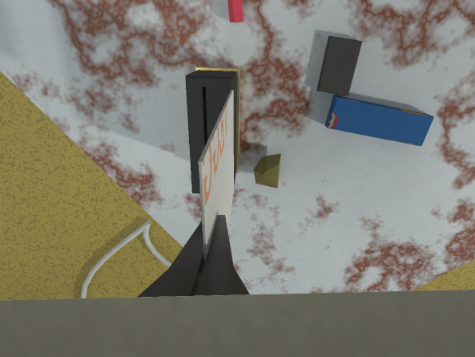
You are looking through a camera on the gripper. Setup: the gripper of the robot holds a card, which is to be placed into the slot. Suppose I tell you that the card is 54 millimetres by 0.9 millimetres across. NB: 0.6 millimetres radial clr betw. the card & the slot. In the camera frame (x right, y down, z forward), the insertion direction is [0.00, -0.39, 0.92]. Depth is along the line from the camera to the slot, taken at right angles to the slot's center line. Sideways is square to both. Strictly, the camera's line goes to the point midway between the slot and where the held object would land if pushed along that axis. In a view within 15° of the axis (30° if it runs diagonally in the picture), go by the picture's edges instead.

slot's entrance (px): [205, 133]
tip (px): [232, 144]
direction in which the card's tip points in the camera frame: [0.00, -0.42, 0.91]
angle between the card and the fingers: 0.0°
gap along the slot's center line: 29.3 mm
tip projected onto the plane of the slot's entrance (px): [236, 128]

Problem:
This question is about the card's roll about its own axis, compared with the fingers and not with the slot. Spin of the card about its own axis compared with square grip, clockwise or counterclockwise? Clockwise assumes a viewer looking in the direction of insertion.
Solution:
clockwise

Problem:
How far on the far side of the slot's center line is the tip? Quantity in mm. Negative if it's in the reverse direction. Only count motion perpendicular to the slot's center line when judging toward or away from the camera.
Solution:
-10.6

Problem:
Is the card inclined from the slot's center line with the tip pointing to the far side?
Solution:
no

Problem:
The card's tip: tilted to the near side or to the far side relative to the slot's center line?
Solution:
near side

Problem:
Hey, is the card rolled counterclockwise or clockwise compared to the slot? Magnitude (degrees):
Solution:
counterclockwise, 0.3°

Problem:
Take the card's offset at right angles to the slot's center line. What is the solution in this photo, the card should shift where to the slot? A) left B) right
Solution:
A
